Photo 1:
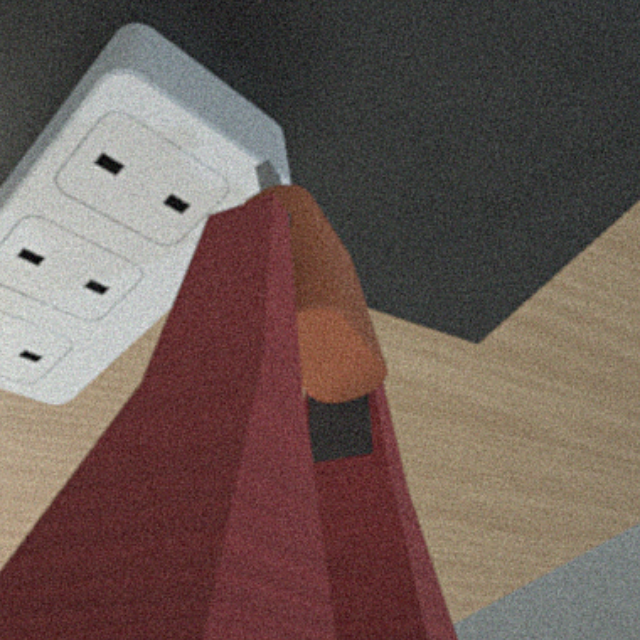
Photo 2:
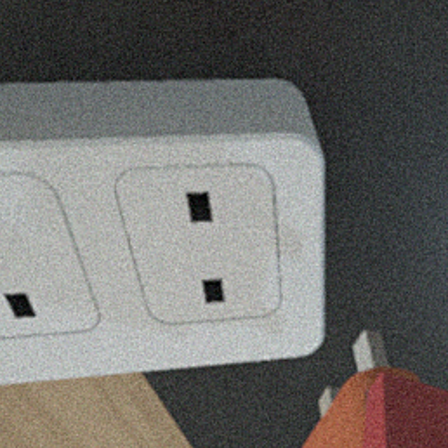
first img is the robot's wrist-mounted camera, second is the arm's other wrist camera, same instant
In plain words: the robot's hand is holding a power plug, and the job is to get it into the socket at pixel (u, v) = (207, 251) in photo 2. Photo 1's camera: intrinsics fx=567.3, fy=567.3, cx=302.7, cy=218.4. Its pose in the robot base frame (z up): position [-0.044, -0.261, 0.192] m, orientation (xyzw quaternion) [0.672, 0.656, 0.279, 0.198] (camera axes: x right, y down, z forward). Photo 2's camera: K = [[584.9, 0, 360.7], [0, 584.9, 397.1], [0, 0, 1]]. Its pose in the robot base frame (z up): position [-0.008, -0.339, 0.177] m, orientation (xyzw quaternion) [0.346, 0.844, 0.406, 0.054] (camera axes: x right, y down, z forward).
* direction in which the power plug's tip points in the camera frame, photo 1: [-0.19, -0.70, 0.69]
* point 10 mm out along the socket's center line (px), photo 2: (207, 277)
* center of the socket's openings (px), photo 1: (144, 184)
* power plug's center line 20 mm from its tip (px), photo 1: (301, 254)

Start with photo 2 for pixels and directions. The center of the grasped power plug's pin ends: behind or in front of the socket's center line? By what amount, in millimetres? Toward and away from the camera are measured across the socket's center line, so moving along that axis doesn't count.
behind, 26.7 mm
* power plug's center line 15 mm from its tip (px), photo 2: (357, 416)

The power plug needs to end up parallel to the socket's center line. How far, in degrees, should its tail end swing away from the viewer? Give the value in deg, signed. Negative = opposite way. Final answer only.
-7
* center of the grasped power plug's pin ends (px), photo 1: (286, 197)

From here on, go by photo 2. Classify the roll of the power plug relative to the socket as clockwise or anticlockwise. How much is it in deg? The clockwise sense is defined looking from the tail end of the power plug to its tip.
clockwise, 21°
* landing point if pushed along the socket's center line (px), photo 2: (336, 324)
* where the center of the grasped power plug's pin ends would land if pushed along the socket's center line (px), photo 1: (281, 161)
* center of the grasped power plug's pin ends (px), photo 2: (347, 367)
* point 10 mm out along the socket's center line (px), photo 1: (140, 206)

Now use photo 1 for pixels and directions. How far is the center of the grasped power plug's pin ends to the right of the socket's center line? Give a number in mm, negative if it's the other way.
+38.0

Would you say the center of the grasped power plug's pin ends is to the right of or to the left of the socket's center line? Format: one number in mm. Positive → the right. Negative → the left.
+38.0
